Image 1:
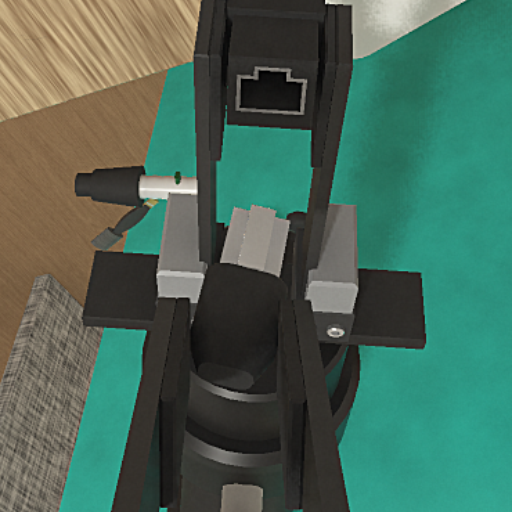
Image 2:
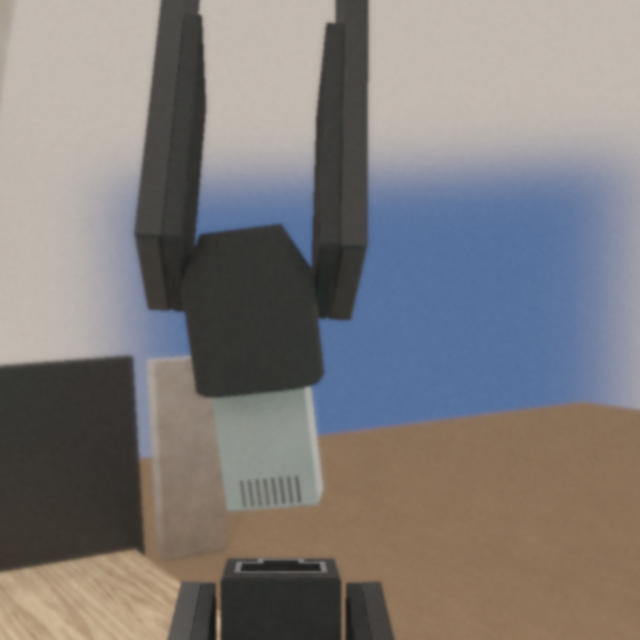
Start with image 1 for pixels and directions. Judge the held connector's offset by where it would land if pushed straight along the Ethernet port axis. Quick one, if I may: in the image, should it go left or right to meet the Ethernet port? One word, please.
right
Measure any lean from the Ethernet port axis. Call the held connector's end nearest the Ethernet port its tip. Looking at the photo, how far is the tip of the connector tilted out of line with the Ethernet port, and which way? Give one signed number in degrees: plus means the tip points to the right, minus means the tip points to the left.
7°
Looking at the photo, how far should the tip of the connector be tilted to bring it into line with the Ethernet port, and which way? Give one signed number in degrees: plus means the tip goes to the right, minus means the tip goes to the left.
-7°
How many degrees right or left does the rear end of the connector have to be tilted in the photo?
7° right.
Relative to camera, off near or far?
Far
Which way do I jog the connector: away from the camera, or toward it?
toward
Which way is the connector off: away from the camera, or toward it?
away
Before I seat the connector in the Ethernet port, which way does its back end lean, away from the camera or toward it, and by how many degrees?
Away from the camera, by 9 degrees.
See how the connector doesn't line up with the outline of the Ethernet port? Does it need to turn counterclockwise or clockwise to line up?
counterclockwise
